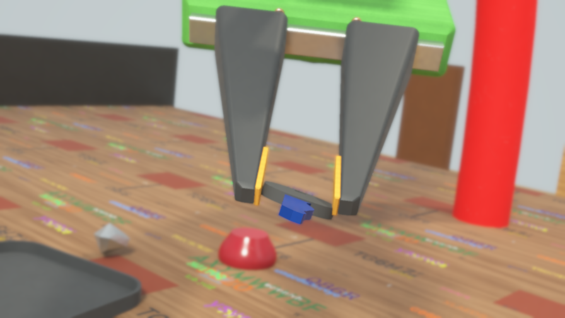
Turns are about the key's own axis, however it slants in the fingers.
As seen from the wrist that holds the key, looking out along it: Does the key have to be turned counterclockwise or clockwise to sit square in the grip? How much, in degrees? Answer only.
clockwise, 12.9°
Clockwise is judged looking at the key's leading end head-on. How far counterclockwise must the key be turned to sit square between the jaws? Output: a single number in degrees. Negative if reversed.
+12.9
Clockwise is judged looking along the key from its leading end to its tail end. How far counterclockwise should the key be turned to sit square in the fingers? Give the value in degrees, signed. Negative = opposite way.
+12.9
